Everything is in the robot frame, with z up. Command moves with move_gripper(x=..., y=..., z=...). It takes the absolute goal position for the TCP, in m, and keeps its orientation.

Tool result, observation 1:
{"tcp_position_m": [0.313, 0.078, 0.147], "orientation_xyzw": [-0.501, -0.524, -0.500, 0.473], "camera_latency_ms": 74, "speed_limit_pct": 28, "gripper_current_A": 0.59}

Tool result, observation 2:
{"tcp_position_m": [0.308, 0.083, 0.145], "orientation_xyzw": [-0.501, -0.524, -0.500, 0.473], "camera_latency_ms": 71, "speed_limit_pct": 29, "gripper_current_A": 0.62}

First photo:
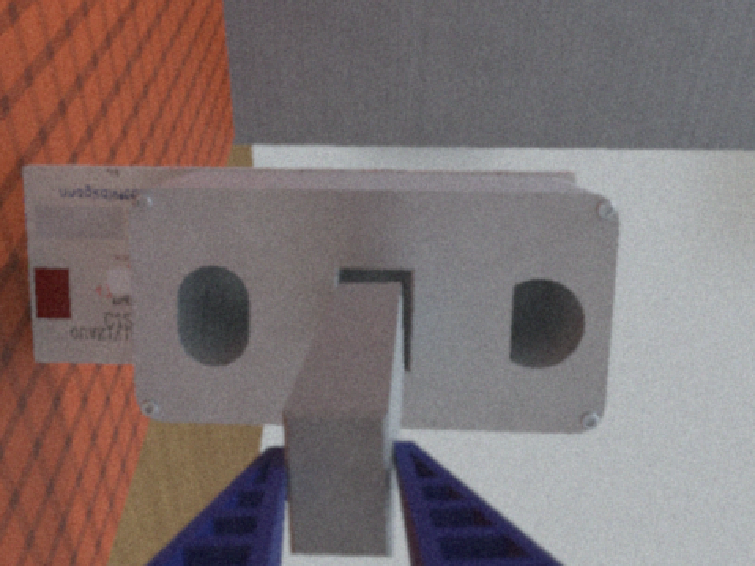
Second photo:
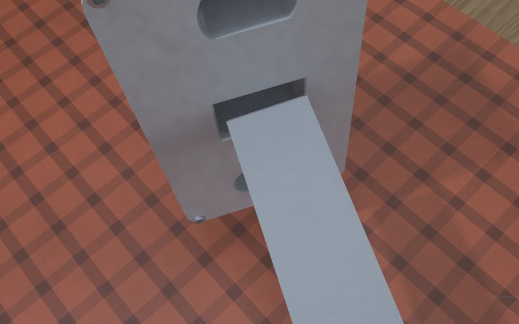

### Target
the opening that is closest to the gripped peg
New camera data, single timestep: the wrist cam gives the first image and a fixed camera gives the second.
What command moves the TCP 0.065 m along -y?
move_gripper(x=0.308, y=0.018, z=0.145)
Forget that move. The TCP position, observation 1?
[0.313, 0.078, 0.147]
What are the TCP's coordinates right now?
[0.308, 0.083, 0.145]
